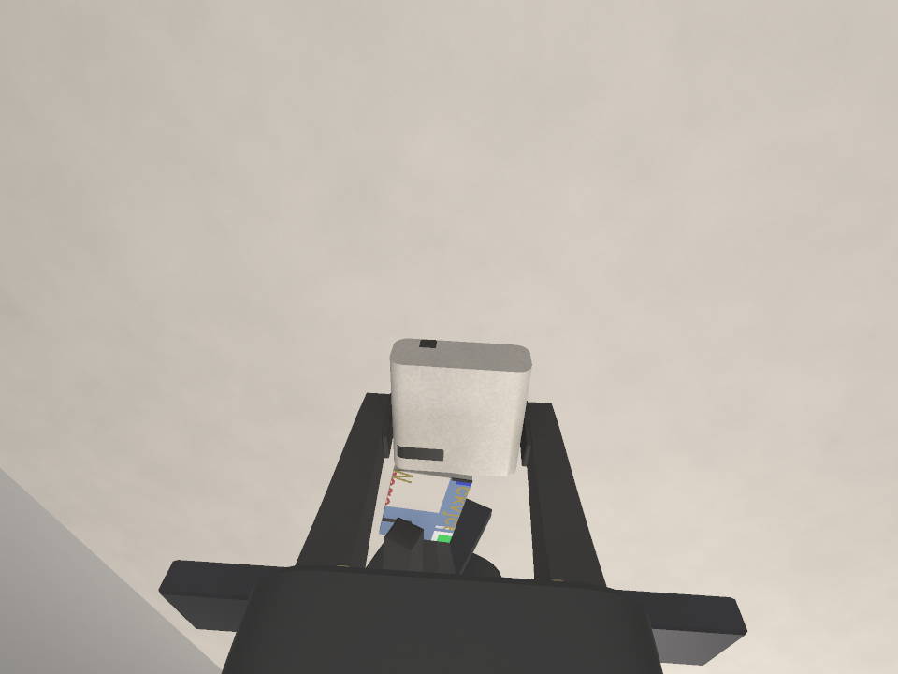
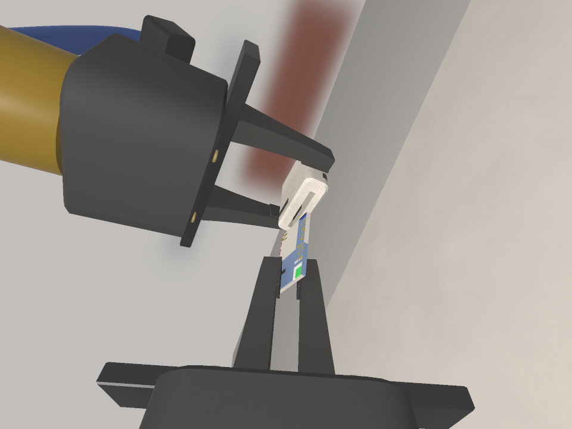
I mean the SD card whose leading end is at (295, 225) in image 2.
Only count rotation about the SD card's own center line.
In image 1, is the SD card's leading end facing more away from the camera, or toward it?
Toward
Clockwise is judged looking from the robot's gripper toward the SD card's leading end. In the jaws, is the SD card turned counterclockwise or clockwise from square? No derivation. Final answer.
Clockwise
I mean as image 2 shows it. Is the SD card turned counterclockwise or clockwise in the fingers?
Clockwise
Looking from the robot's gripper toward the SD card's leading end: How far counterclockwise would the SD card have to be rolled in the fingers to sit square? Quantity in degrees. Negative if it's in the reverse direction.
27
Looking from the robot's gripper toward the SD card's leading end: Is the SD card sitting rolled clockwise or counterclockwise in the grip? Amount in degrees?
Clockwise, 27°
